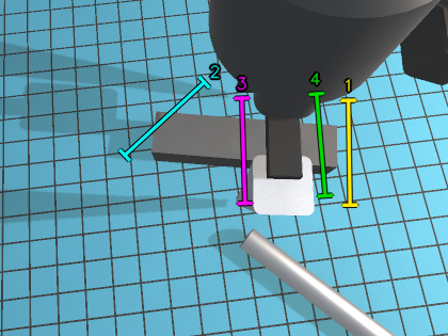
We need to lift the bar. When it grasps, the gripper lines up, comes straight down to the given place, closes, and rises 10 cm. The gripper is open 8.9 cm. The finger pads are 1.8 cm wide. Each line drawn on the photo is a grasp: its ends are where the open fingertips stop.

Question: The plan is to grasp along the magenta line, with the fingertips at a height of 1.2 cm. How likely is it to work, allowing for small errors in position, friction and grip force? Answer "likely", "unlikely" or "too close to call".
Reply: likely
